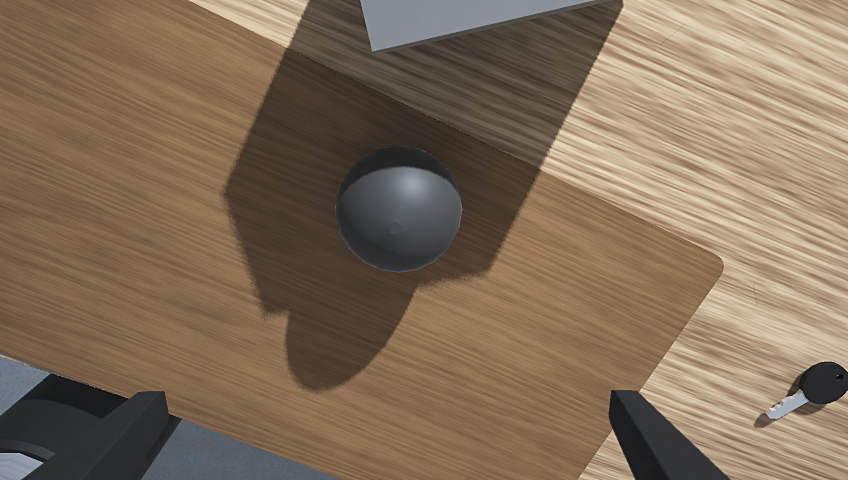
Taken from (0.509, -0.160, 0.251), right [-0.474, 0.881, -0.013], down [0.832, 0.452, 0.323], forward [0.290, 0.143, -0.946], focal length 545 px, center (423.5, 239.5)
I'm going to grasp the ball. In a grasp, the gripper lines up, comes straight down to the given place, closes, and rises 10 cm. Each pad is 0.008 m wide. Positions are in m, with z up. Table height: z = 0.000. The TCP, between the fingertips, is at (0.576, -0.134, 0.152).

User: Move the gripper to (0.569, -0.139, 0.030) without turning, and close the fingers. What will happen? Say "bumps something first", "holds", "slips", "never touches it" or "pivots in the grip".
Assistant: holds

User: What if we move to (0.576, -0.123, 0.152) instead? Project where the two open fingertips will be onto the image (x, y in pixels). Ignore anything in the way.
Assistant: (214, 424) and (652, 424)

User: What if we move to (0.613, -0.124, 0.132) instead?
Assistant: (190, 475) and (538, 475)

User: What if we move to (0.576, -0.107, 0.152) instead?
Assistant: (281, 453) and (711, 453)
